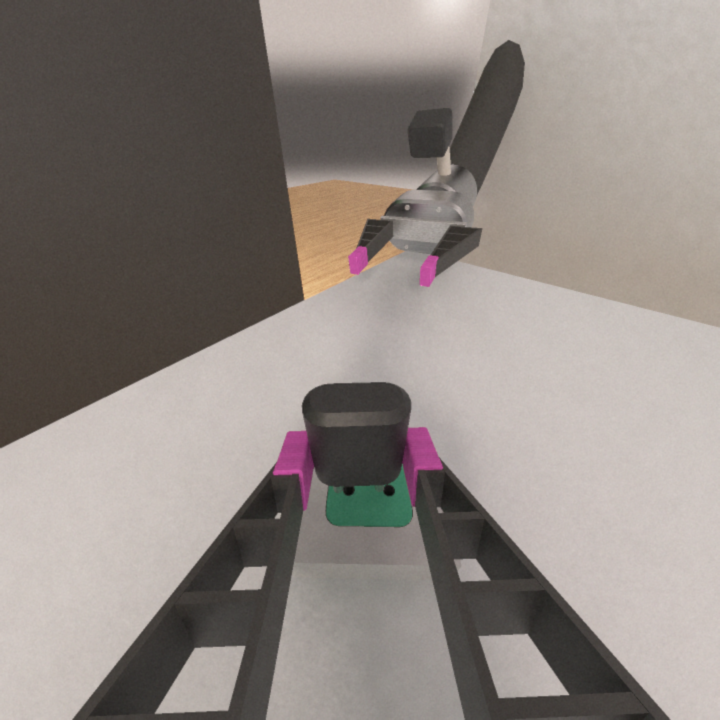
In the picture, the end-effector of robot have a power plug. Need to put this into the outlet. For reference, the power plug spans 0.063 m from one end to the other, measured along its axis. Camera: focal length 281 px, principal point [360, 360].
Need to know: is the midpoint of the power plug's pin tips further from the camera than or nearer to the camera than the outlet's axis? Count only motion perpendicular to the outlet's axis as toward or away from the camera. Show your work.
Tip at [358, 488], outlet at [368, 490]
Gap along the axis ≈ 3.5 mm
Pushed straight in, it lands at [358, 491]
Its miss has a component of 1.8 px nearer to the camera
Scale that way ≈ 2.12 px/mm
Offset = 1.8 / 2.12 = 0.8 mm
Answer: Nearer
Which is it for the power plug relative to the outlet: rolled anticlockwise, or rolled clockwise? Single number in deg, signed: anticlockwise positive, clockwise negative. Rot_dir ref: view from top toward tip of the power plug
3
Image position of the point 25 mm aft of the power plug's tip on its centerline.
[358, 459]
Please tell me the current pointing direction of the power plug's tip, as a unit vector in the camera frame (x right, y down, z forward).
[0.01, 0.76, 0.65]
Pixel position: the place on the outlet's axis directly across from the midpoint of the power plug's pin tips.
[368, 486]
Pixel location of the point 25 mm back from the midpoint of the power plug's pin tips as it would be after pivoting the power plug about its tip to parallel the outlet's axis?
[358, 459]
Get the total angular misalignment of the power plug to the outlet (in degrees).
0°
